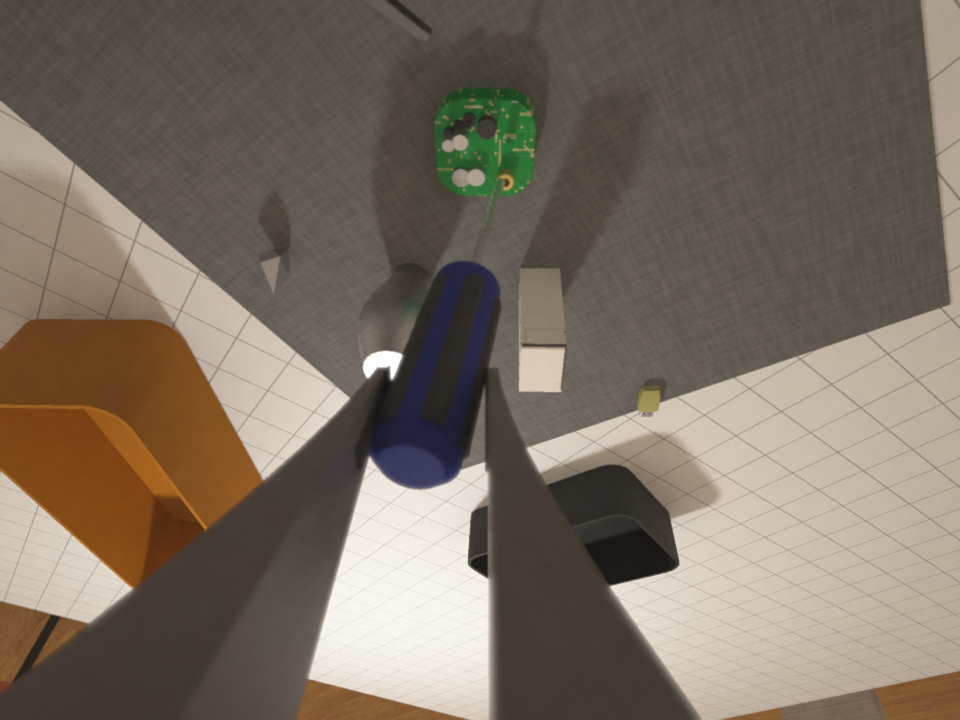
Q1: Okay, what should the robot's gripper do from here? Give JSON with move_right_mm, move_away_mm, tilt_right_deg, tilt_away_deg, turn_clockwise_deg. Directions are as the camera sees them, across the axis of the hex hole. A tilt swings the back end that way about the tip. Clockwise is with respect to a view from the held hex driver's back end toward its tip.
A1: {"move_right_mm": 1.7, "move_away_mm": 2.2, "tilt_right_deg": 6, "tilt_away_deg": 4, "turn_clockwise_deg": 0}
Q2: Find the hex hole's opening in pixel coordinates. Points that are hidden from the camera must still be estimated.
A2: (505, 182)
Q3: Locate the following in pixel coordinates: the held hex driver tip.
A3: (500, 181)
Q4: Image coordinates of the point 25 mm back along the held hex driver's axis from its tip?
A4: (492, 209)
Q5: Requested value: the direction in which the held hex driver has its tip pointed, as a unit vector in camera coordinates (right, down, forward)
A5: [0.16, -0.65, 0.75]
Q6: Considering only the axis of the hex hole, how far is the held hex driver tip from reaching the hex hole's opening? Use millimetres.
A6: 3.5 mm
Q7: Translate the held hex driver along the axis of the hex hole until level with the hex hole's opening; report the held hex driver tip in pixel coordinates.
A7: (501, 177)
